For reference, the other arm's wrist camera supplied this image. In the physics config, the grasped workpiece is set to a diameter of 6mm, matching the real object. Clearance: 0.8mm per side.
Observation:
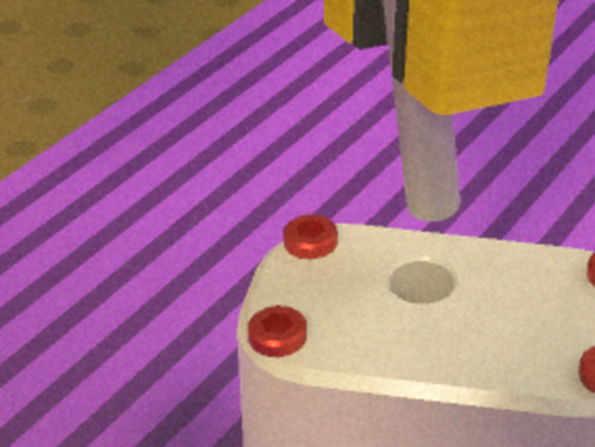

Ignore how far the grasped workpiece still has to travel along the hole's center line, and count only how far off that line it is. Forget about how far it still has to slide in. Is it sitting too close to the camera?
No

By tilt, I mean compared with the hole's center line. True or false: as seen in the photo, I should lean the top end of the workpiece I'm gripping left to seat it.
False

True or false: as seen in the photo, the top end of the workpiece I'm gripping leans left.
True

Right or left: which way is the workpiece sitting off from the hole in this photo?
right

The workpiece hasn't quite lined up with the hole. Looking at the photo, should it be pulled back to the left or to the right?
It should be pulled back to the left.

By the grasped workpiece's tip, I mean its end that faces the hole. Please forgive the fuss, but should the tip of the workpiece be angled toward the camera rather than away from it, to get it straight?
Yes
